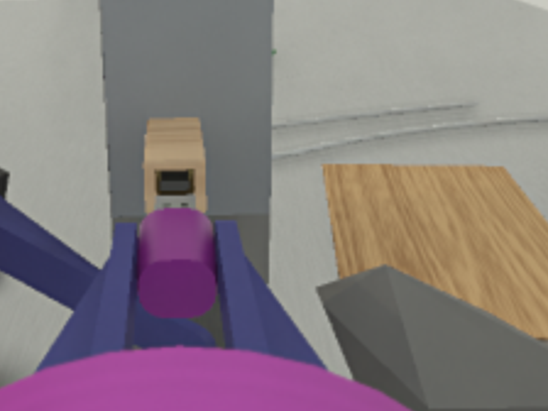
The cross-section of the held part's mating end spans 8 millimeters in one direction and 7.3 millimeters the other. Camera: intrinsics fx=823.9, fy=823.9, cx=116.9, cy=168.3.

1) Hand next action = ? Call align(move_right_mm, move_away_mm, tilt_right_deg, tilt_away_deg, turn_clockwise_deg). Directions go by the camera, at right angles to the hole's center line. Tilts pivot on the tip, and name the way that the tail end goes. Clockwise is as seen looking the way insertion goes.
align(0.0, 0.0, 0, 0, 0)
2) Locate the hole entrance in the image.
[175, 187]
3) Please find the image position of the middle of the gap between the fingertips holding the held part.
[176, 239]
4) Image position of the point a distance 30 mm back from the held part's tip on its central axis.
[176, 278]
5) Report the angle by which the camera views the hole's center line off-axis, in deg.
20.0°
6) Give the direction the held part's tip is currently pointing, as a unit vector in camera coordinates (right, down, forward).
[0.06, -0.32, 0.94]
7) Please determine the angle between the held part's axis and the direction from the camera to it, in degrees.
21.8°
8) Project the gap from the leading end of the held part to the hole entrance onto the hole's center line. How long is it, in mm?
15 mm
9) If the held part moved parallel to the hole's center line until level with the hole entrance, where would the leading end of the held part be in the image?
[174, 187]
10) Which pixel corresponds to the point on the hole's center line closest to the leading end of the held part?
[175, 211]
